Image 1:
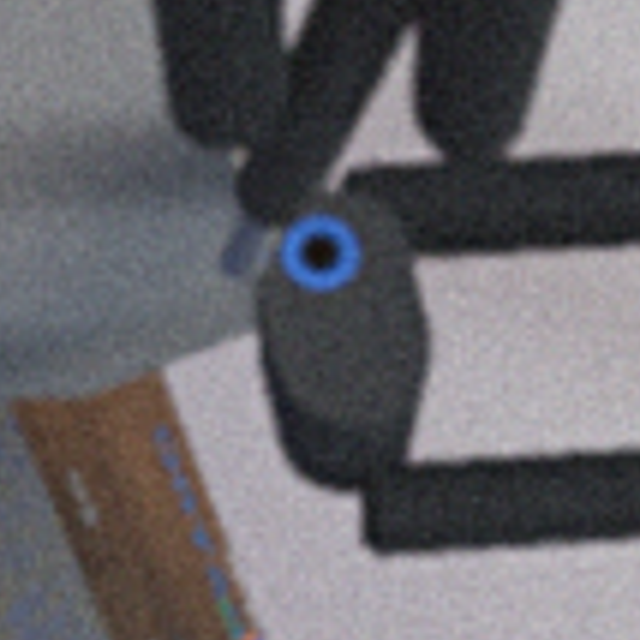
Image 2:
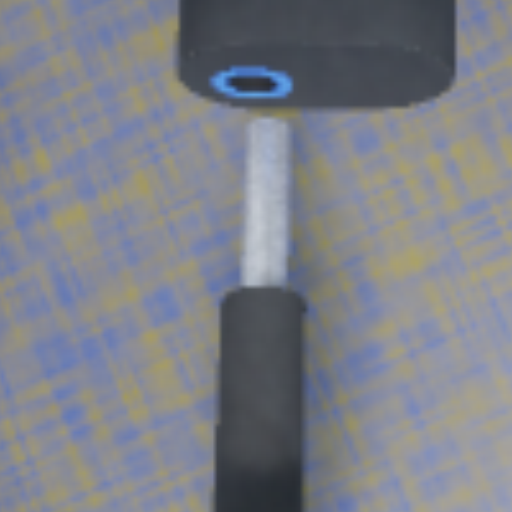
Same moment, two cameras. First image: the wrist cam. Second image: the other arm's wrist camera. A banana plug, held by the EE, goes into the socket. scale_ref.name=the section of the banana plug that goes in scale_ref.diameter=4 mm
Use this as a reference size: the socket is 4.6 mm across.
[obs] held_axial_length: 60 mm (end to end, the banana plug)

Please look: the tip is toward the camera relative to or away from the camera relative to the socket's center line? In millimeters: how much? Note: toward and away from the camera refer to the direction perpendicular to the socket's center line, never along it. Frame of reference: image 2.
7.8 mm away

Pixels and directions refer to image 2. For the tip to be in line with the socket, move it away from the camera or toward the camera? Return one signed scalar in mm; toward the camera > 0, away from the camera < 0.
+7.8

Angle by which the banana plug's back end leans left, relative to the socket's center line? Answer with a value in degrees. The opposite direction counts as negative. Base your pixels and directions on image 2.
-1

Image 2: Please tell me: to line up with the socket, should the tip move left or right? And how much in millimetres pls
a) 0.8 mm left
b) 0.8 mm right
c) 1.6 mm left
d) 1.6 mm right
c

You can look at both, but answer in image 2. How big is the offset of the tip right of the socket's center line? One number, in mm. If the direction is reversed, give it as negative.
+1.6

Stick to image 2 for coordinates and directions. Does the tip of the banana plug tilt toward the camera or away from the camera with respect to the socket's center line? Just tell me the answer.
away

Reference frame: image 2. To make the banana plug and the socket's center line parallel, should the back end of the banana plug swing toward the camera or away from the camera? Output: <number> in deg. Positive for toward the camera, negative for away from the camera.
-11
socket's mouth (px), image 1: (320,252)
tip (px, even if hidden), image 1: (238,266)
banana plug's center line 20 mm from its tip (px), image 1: (279,182)
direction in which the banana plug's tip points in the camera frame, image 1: [-0.26, 0.23, 0.94]
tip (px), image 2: (268,123)
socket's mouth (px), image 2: (252,83)
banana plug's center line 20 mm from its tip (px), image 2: (263,325)
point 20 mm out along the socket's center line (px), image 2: (240,309)
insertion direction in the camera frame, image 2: [0.03, -0.96, 0.29]
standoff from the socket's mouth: 0.8 mm
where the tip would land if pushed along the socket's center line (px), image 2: (268,115)
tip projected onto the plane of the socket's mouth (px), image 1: (238,269)

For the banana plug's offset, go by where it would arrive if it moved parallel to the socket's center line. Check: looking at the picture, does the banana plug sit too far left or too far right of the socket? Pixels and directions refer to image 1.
Too far left
